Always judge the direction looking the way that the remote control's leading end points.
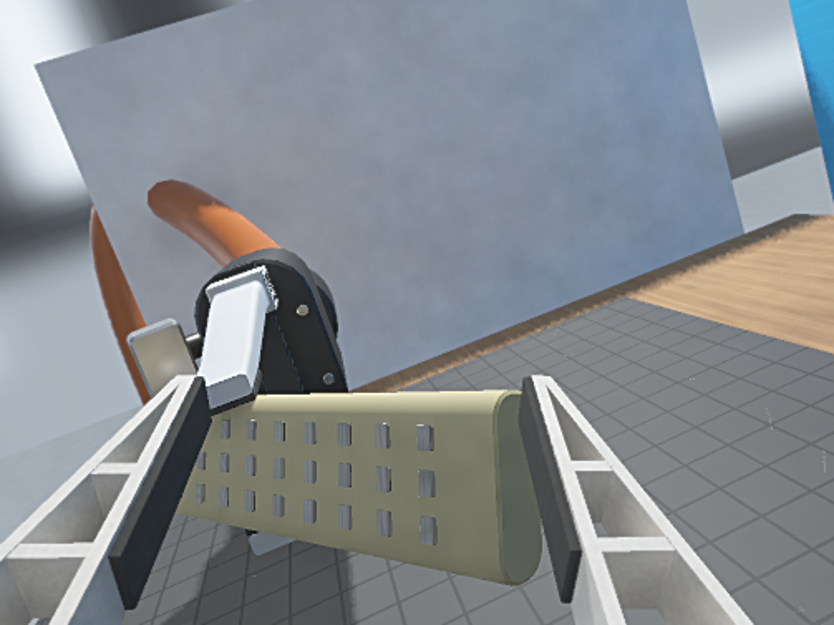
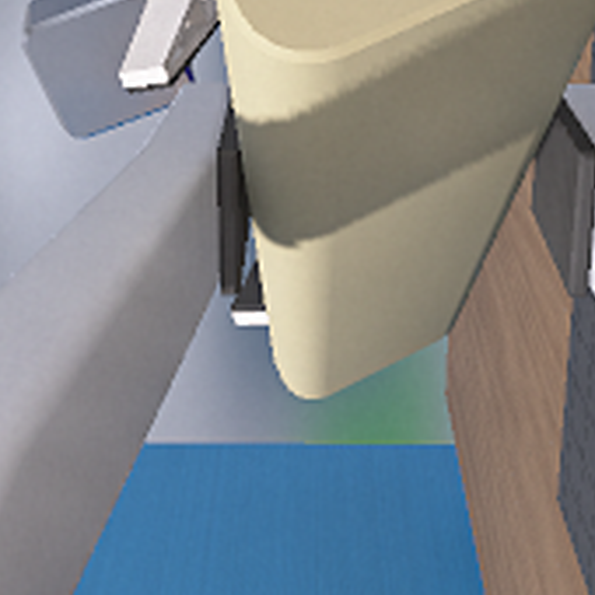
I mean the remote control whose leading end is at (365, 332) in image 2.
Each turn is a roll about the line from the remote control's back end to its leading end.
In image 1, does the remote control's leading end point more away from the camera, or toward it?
Toward
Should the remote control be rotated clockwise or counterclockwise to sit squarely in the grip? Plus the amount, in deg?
Clockwise, 26°
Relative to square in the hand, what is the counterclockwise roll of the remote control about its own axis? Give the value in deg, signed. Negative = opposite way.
26
